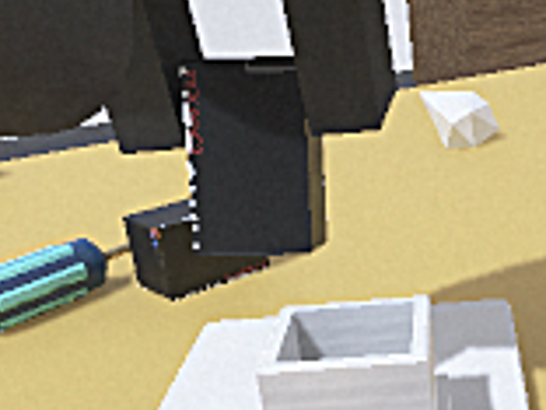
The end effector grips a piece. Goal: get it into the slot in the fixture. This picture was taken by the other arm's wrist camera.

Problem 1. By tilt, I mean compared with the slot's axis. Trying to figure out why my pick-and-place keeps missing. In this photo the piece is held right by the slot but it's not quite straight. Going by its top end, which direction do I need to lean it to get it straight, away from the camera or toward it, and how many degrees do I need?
Toward the camera, 12°
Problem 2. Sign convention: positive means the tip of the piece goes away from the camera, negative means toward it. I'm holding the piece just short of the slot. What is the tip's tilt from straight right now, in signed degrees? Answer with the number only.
-12
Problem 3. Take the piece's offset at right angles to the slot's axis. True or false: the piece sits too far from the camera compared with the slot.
True
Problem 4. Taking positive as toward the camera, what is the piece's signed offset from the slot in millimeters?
-22.7 mm
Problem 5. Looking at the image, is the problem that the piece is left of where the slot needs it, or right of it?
It's left of it.
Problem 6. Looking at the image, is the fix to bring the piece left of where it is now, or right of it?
The fix is to bring it right.
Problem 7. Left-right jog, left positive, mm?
-12.7 mm
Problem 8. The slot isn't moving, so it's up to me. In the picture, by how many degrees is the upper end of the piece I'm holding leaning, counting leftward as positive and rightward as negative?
-6°
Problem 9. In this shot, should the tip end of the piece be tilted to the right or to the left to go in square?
It should be tilted to the right.
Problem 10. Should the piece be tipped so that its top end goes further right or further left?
left
